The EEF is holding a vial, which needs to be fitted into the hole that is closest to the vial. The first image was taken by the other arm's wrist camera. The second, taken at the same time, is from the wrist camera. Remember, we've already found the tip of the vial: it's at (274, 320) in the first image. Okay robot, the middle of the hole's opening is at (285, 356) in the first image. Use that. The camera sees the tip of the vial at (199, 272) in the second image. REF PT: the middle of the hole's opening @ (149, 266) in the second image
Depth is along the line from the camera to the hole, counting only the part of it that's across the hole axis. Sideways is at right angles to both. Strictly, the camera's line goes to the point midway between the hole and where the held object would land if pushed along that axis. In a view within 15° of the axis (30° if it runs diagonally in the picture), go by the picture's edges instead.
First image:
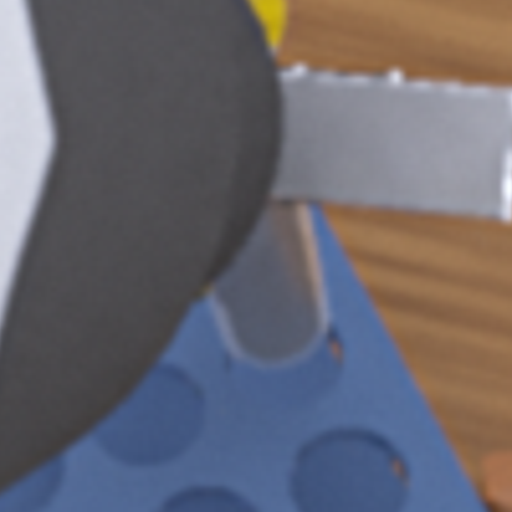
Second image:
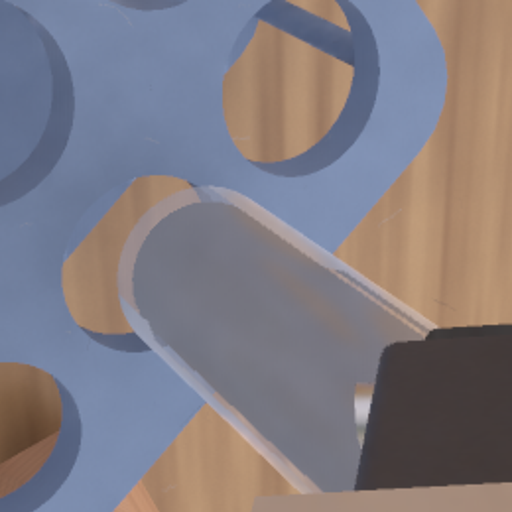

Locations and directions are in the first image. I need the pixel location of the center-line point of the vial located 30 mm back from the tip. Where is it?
(257, 260)
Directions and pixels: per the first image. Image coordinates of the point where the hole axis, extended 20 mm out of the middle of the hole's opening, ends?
(284, 314)
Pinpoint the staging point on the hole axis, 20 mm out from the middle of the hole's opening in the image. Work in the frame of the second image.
(215, 318)
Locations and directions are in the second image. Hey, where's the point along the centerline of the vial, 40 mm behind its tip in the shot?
(326, 375)
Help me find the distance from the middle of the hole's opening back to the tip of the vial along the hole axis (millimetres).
11.7 mm
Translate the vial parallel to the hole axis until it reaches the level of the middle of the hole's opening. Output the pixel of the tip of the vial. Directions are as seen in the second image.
(161, 243)
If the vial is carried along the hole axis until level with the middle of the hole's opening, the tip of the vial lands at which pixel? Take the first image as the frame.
(275, 345)
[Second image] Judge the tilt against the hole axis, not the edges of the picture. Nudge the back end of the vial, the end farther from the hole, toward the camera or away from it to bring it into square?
Away from it
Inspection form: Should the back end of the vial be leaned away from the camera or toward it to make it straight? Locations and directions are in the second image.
The back end should be leaned 7° away from the camera.
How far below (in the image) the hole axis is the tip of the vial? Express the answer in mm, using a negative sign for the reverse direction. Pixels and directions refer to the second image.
-3.9
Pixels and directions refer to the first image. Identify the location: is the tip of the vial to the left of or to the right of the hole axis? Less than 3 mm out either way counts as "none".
none
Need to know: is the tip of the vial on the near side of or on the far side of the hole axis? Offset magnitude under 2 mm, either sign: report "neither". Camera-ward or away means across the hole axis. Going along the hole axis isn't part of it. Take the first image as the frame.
Far side
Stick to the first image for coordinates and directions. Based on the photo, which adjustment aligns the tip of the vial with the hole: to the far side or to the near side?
Near side
